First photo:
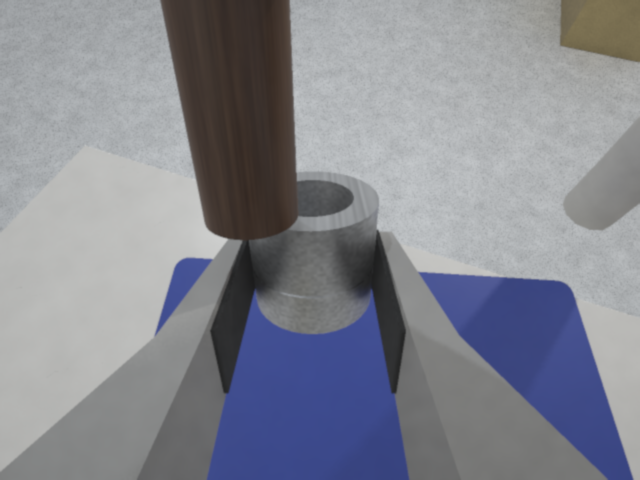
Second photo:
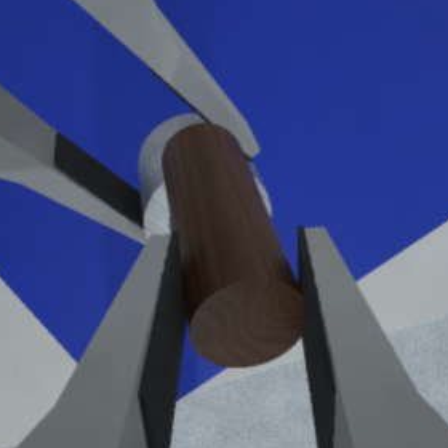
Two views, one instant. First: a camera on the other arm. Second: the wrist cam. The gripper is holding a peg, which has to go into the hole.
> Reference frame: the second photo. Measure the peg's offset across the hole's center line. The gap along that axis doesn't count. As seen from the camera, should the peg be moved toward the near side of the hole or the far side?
far
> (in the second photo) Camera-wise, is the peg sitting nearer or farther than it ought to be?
nearer
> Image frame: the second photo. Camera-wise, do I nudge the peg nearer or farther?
farther
